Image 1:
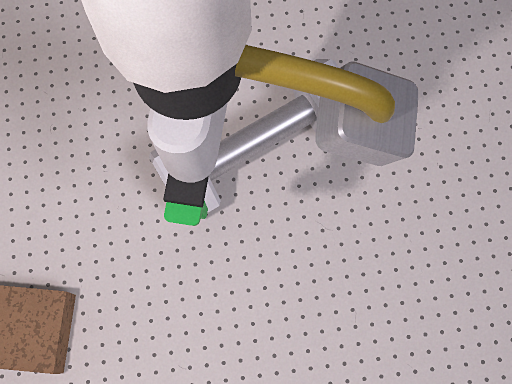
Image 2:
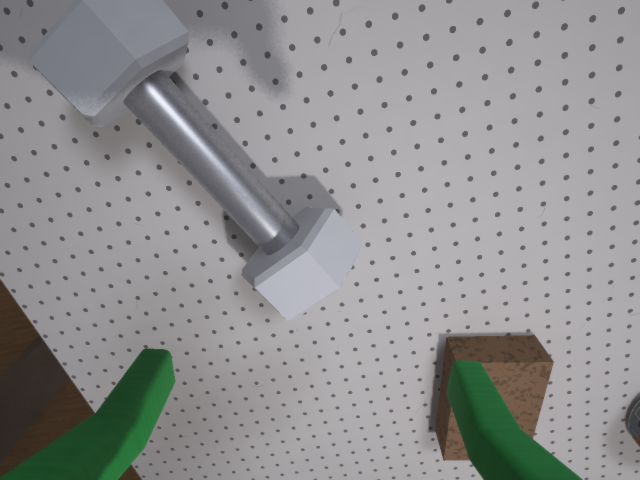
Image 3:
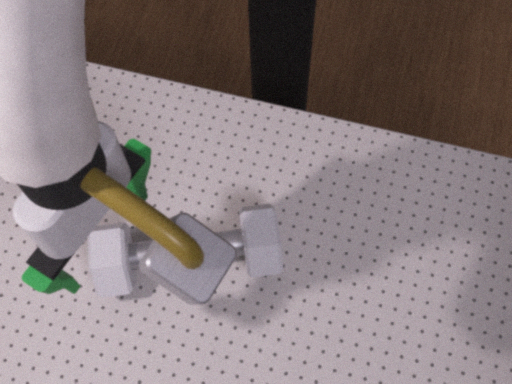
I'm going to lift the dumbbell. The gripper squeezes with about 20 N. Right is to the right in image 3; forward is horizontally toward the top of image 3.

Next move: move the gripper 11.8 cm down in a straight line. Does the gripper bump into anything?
Yes
